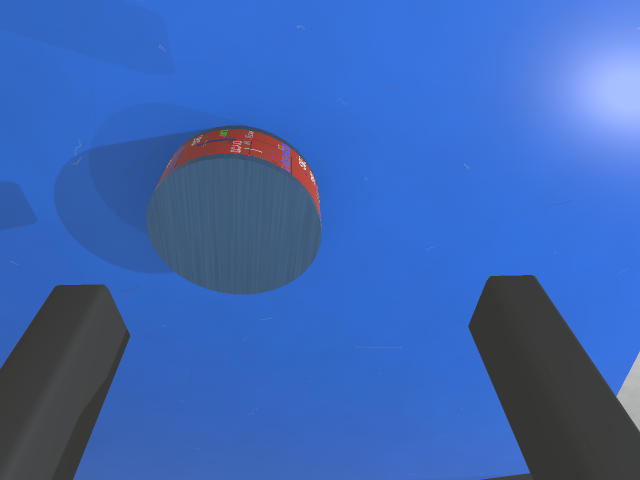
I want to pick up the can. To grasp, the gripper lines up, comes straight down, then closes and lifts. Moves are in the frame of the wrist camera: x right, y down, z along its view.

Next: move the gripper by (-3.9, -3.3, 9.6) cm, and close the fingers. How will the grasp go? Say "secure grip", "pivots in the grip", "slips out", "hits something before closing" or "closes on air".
secure grip

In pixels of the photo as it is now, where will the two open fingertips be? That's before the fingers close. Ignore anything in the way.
(140, 212) and (328, 210)

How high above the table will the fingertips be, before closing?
1.8 cm
